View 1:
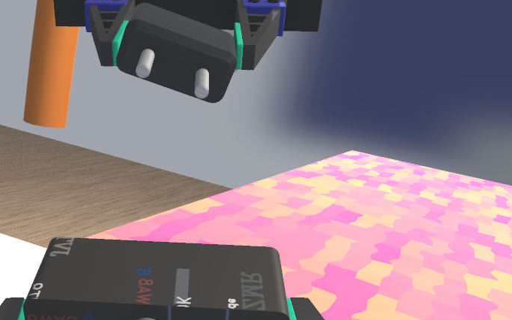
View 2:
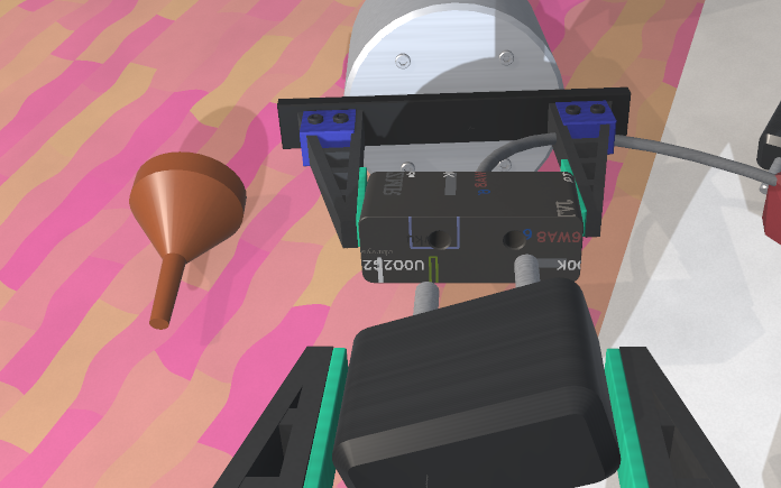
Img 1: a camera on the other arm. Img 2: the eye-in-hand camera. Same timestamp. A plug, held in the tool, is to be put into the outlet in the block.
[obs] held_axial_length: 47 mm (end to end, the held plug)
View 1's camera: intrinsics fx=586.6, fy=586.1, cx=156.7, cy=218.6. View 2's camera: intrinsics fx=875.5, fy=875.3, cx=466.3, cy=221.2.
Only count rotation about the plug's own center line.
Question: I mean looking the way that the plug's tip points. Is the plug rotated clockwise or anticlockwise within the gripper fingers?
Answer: Anticlockwise
